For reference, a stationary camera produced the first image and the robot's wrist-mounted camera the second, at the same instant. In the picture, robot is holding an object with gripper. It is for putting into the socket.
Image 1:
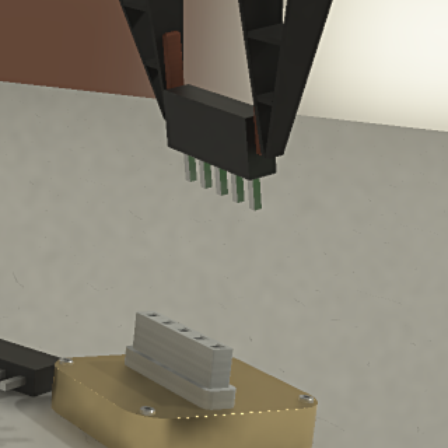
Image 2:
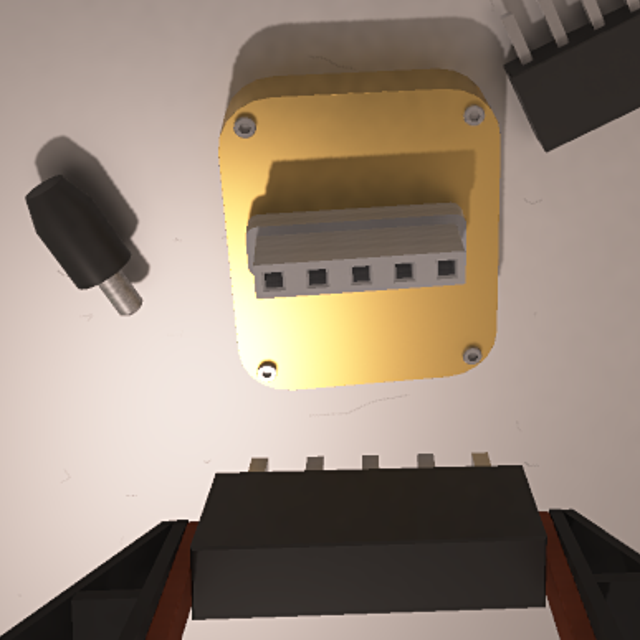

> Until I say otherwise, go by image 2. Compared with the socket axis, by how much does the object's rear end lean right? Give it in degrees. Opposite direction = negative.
-2
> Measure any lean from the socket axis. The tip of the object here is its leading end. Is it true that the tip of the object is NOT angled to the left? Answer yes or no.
yes
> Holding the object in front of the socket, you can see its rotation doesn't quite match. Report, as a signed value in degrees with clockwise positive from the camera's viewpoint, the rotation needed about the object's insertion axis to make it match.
-2 degrees
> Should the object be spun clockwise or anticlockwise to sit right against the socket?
anticlockwise
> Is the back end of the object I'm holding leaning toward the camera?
Yes.
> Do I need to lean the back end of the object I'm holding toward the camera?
No.
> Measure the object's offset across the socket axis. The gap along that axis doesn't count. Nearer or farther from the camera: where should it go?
nearer
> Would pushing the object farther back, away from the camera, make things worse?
Yes
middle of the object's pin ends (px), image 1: (222, 193)
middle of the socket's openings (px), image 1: (182, 329)
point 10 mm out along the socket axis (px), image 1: (186, 297)
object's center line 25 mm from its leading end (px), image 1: (216, 113)
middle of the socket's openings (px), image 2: (361, 275)
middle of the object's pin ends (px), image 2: (370, 462)
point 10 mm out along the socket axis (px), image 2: (364, 303)
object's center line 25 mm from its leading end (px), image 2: (370, 559)
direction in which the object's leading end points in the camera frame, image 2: [-0.07, -0.13, 0.99]
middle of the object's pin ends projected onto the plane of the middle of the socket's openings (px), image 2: (356, 312)
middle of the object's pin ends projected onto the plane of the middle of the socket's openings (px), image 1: (207, 329)
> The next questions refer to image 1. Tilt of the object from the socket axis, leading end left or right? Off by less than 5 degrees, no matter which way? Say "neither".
right
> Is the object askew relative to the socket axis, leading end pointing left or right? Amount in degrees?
right, 9 degrees
